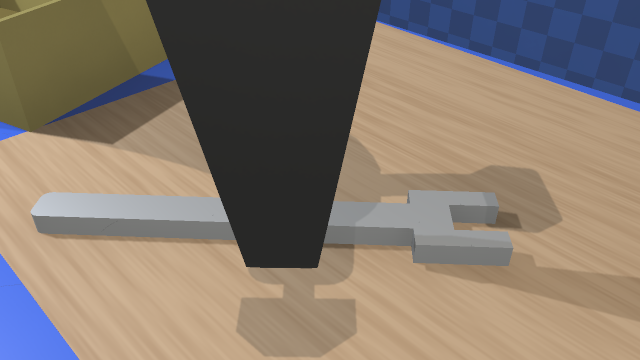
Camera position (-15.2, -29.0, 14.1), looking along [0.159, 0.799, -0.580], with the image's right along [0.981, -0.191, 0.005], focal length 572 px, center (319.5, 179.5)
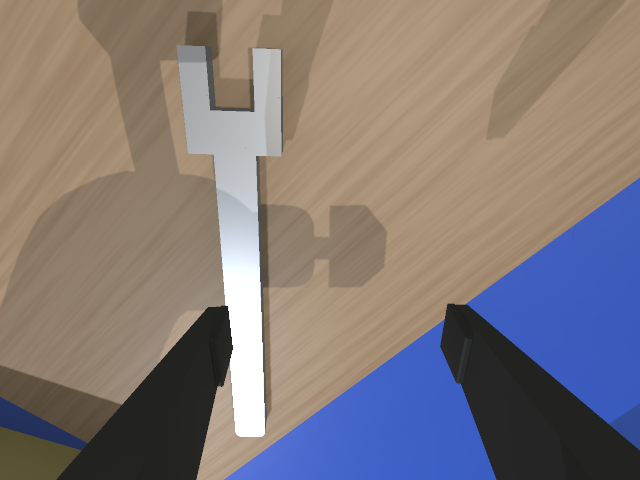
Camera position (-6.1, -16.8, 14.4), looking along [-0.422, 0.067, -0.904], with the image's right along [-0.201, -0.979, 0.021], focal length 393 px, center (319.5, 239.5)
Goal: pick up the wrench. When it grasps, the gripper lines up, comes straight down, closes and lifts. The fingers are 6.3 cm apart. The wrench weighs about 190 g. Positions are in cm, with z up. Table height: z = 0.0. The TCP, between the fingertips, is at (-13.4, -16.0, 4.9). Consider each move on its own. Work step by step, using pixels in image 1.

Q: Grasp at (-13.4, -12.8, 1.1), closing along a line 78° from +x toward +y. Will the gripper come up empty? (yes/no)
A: Open fingertips: (274, 274) and (286, 164)
Their height above the table: 1.1 cm
Way in: clear.
Between the pads: nothing. They close 0.2 cm short of it.
Answer: yes

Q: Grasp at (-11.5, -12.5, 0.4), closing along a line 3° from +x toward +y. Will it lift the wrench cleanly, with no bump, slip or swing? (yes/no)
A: Open fingertips: (246, 230) and (406, 205)
Their height above the table: 0.4 cm
Way in: a finger hits the wrench at (416, 207).
Answer: no

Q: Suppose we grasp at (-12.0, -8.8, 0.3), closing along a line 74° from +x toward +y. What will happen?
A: Open fingertips: (293, 210) and (308, 128)
Their height above the table: 0.3 cm
Way in: a finger hits the wrench at (272, 200).
Answer: A finger hits the wrench on the way in.
